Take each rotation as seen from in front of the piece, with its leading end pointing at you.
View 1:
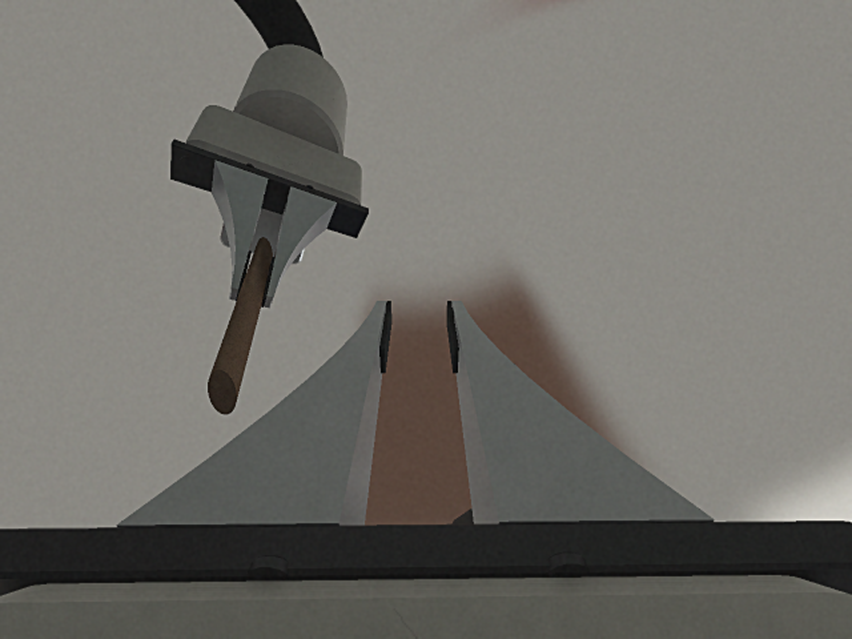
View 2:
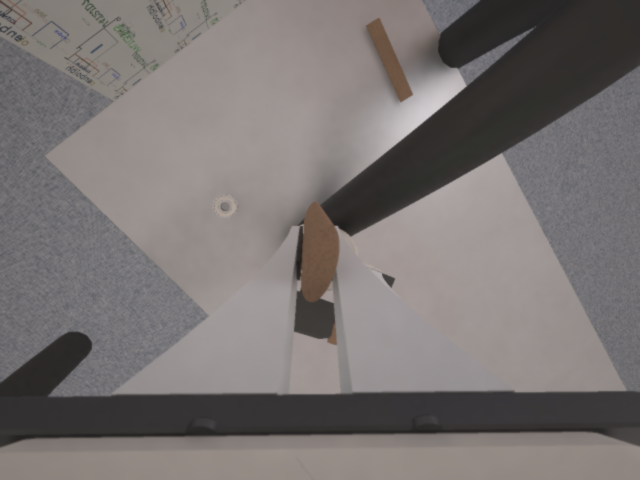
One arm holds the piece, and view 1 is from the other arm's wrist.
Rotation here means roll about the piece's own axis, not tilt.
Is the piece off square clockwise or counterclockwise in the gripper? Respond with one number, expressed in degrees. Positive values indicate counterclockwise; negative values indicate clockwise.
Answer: +14.4
